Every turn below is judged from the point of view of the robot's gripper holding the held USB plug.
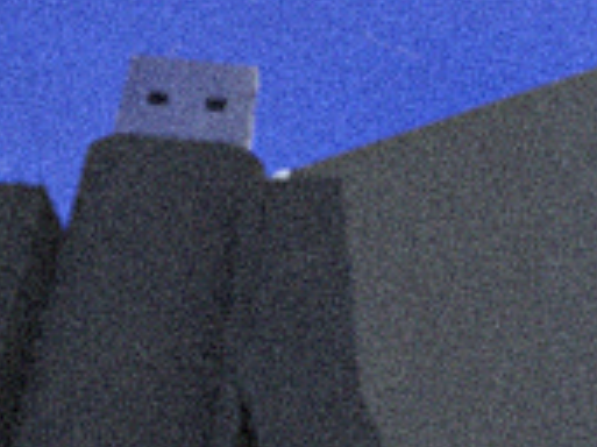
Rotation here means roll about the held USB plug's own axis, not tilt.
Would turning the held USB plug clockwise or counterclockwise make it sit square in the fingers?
Counterclockwise
